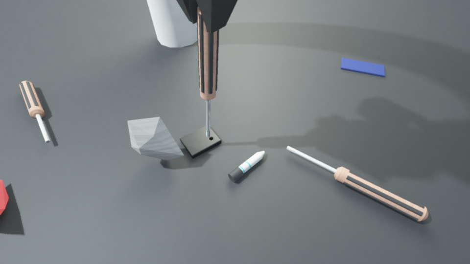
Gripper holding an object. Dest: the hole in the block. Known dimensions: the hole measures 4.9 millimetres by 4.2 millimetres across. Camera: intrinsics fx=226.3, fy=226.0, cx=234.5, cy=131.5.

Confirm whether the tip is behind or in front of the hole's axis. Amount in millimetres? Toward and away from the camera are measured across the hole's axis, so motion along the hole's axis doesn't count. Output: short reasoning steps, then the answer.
Tip at (208, 136), hole at (211, 138)
Gap along the axis ≈ 9.1 mm
Pushed straight in, it lands at (209, 141)
Its miss has a component of 2.4 px toward the viewer
Scale that way ≈ 0.7 px/mm
Offset = 2.4 / 0.7 = 3.4 mm
Answer: 3.4 mm in front
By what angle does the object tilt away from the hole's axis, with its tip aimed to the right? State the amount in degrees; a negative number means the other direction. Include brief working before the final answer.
Tip at (208, 136)
50 mm back along its center line: (208, 99)
If it were straight, that would be at (203, 101)
The difference has a component of 5.3 px to the right
At about 1.1 px/mm, that's 5.3 / 1.1 = 4.8 mm
Its back end leans asin(4.8 / 50) = 6° that way, so its tip points to the left
Answer: -6
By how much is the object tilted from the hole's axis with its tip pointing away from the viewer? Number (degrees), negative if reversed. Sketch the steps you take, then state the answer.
If it were straight, the object would be seen about 40° from end-on
It's seen about 42° from end-on
Its back end leans 42 - 40 = 2° away from the viewer, so its tip points toward the viewer
Answer: -2
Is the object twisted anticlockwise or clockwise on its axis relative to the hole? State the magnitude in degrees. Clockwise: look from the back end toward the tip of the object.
Hard to tell from this view: probably between 21° clockwise and 60° anticlockwise. I'd look again from closer, or from another side.
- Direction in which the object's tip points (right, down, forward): [-0.09, 0.68, 0.73]
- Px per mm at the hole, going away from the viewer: 0.7
